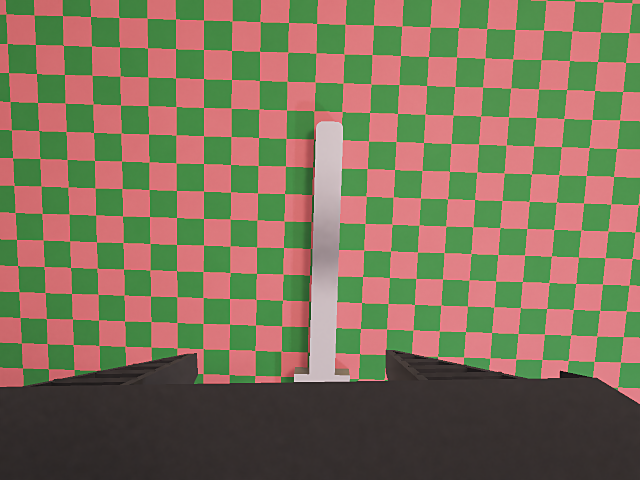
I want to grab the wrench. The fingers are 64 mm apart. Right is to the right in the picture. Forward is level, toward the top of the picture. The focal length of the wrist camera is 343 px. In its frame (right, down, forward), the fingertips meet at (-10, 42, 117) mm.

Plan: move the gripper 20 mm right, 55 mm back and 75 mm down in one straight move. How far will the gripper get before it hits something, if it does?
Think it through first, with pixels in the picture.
Path of the gripper's tip: (291, 362) to (337, 396)
Height above the table: 108 mm to 33 mm
Nothing is in the way.
Answer: All the way
